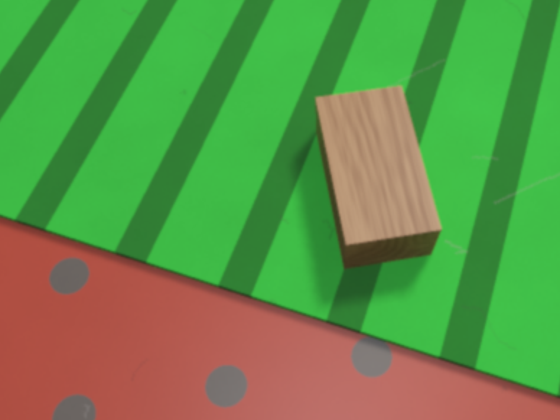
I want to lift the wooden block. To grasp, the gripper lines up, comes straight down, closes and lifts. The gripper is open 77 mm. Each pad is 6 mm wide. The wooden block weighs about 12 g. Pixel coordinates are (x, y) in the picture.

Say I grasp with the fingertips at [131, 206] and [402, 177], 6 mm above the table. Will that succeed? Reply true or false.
false
